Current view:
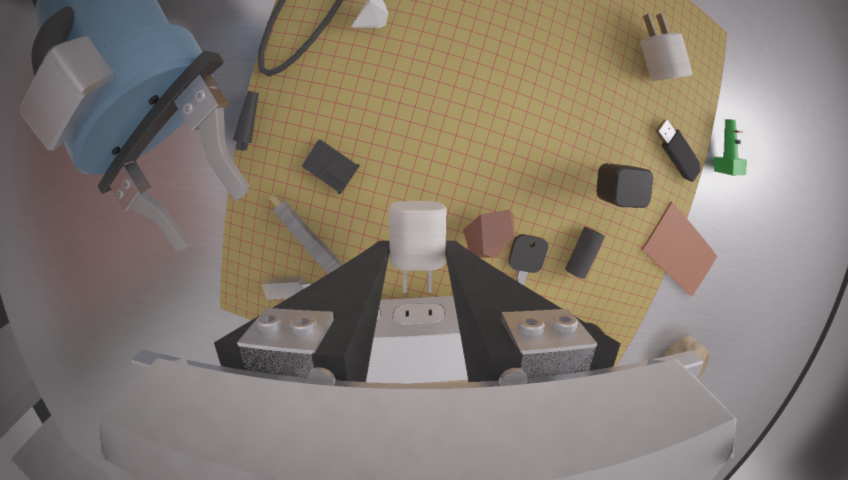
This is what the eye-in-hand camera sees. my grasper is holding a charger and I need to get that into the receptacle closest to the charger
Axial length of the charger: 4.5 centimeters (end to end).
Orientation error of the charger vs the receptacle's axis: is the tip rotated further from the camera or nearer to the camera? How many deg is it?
1° nearer
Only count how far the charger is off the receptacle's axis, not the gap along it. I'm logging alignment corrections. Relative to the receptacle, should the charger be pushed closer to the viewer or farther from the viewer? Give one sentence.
It should be pushed farther from the viewer.
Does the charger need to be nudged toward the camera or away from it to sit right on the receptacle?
Away from it
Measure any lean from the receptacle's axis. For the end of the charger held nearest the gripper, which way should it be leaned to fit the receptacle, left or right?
left
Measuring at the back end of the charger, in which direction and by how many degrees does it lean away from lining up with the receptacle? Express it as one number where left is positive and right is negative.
-4°
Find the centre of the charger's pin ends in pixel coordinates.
(417, 290)
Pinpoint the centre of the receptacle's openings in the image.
(418, 313)
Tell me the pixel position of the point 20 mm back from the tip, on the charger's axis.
(417, 254)
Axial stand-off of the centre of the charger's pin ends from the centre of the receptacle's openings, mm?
15.8 mm
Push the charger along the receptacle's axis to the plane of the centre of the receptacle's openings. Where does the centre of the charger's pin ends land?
(419, 316)
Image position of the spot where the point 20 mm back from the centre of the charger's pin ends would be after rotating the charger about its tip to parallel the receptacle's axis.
(414, 254)
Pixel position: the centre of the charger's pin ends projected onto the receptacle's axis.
(416, 287)
